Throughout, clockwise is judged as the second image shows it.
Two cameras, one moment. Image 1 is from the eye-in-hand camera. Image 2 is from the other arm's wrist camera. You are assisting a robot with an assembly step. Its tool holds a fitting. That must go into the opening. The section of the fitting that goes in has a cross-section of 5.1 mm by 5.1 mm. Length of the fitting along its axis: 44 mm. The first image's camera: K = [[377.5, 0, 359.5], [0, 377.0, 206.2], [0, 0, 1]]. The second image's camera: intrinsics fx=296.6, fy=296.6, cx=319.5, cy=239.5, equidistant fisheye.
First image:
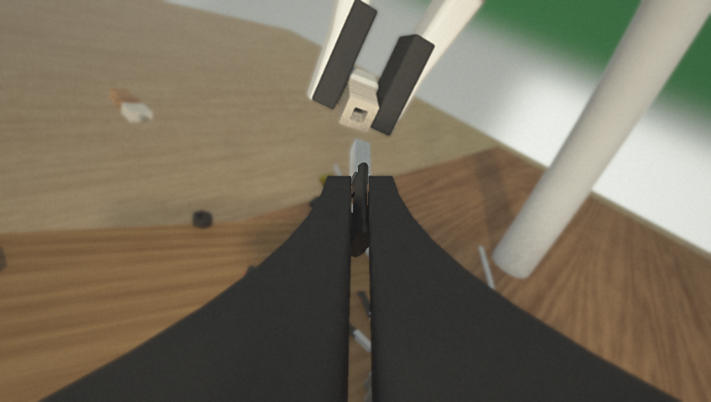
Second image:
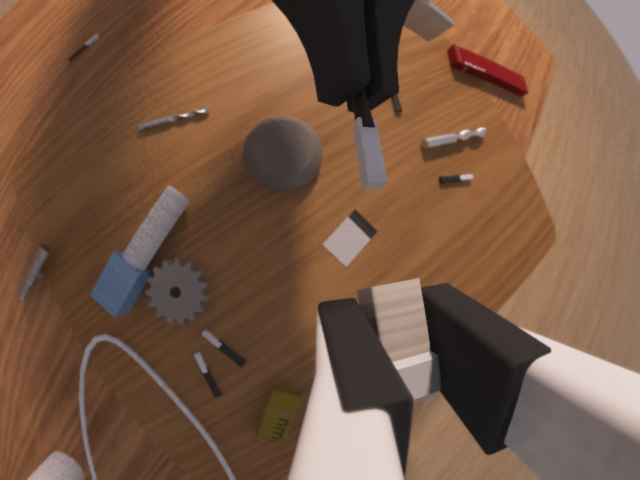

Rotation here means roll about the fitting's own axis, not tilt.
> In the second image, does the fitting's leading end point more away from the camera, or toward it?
Toward
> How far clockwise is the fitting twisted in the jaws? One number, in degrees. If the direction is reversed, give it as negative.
-20.7
